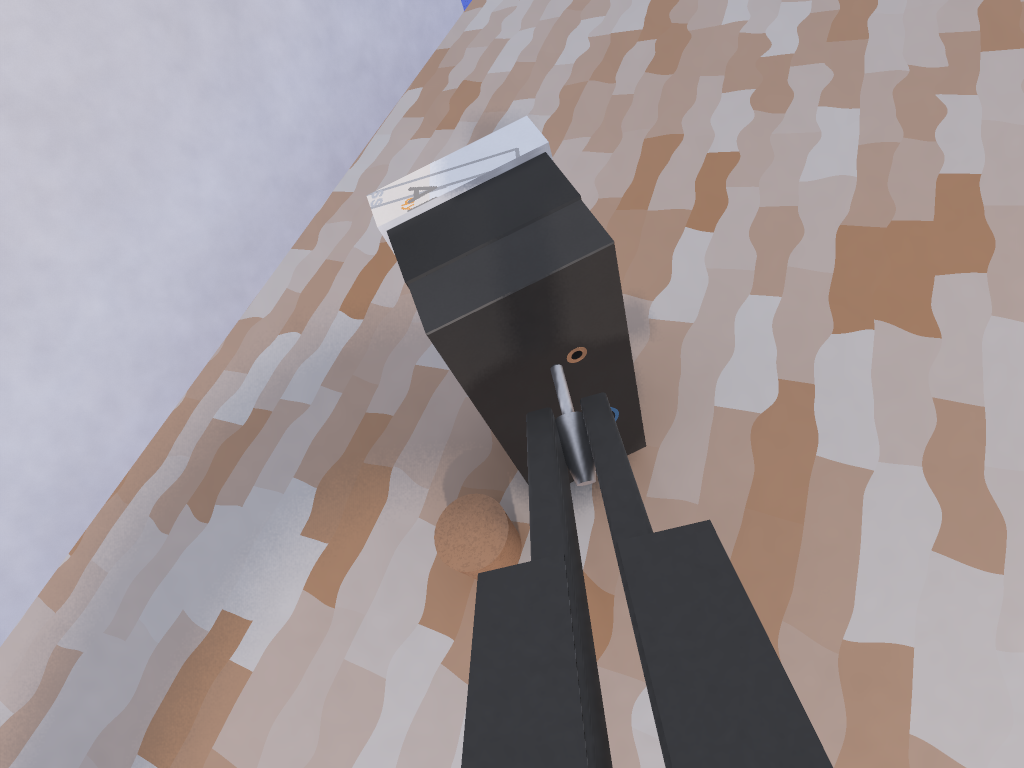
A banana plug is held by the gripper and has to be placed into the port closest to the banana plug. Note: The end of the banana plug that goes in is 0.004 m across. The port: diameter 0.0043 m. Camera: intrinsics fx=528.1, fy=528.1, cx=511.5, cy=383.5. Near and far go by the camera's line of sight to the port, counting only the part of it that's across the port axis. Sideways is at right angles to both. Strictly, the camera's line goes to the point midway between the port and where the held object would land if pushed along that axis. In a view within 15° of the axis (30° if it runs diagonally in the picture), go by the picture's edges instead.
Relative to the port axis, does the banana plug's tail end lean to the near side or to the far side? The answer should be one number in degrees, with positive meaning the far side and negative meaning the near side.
12
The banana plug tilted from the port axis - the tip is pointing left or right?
Right
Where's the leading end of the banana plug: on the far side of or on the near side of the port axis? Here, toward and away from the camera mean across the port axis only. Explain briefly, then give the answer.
Tip at (555, 365), port at (576, 355)
Gap along the axis ≈ 5.1 mm
Pushed straight in, it lands at (549, 354)
Its miss has a component of 13.5 px to the near side
Scale that way ≈ 1.75 px/mm
Offset = 13.5 / 1.75 = 7.7 mm
=> Near side
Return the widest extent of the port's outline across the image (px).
13 px
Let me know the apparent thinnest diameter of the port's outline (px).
7 px
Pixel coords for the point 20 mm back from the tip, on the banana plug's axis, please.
(570, 423)
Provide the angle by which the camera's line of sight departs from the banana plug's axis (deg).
67°
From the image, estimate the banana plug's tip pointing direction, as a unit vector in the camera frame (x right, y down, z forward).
[-0.20, -0.91, 0.37]
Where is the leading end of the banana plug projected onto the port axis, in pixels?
(583, 365)
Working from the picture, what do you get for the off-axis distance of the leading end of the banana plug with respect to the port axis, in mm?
11.0 mm
